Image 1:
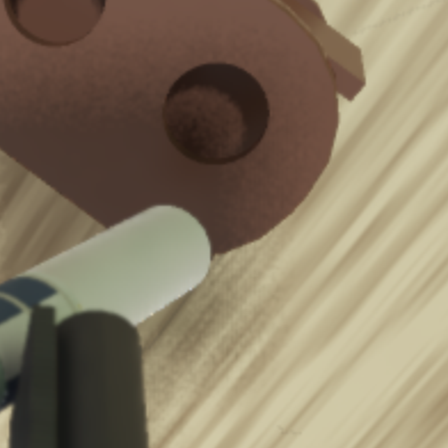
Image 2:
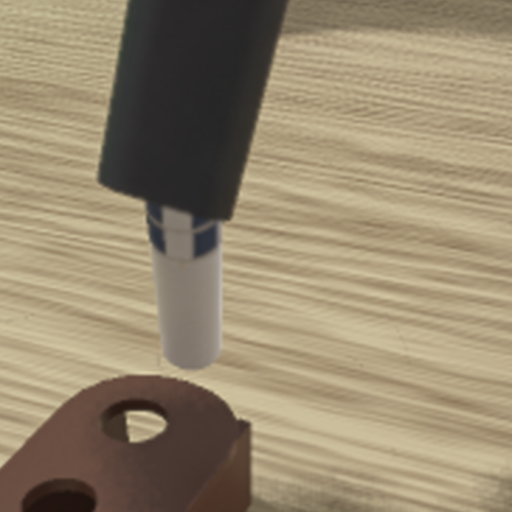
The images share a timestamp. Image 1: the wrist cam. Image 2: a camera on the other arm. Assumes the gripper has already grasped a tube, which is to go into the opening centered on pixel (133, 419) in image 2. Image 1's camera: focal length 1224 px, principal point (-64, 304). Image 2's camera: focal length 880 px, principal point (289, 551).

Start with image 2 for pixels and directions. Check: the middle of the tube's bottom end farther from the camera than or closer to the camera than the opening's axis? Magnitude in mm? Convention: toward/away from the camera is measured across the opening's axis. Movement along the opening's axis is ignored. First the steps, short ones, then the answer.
Image 2: leading end at (191, 347), opening at (133, 419)
Image 1: leading end at (172, 247), opening at (215, 114)
Let g be the gap along the axis, d the offset away from image 2's camera, and s the offset to the right in image 2
s ≈ 12.8 mm
In image 2 it looks 12.3 mm out along the axis: 0.78 g + 0.62 d - 0.03 s = 12.3
In image 1 it looks -0.3 mm across the axis (right is positive): 0.98 d + 0.18 s = -0.3
Solving: g = 18.4 mm, d = -2.7 mm
Answer: 2.7 mm closer
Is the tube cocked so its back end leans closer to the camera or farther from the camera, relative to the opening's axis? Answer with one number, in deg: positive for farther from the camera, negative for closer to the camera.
-22
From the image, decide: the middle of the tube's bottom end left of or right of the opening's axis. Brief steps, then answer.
Leading end at (191, 347), opening at (133, 419)
Gap along the axis ≈ 18.2 mm
Pushed straight in, it lands at (197, 422)
Its miss has a component of 63.1 px right
Scale that way ≈ 4.92 px/mm
Offset = 63.1 / 4.92 = 12.8 mm
Answer: Right
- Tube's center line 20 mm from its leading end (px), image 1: (90, 294)
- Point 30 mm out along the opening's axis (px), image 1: (195, 179)
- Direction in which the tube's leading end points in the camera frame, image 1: [0.61, -0.30, 0.73]
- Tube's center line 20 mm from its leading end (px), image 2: (187, 279)
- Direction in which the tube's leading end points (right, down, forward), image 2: [-0.07, 0.36, 0.93]
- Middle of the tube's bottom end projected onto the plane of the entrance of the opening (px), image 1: (186, 203)
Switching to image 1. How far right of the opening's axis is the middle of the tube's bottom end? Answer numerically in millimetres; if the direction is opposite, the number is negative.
-0.3
